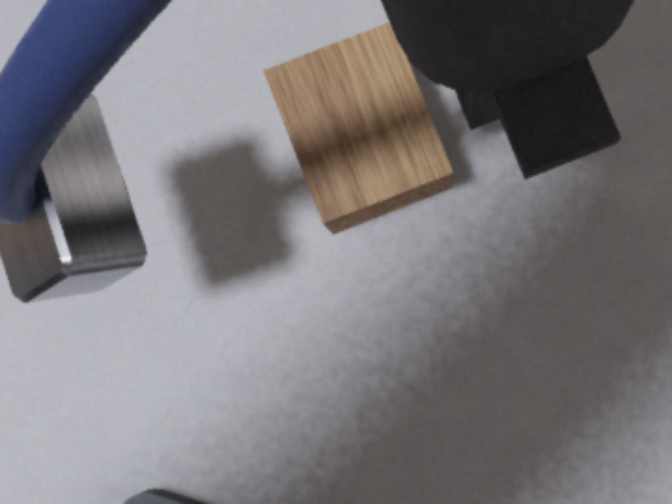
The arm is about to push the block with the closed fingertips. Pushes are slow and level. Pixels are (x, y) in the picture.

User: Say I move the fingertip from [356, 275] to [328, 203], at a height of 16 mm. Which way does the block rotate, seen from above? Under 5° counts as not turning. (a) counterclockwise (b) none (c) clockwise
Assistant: c
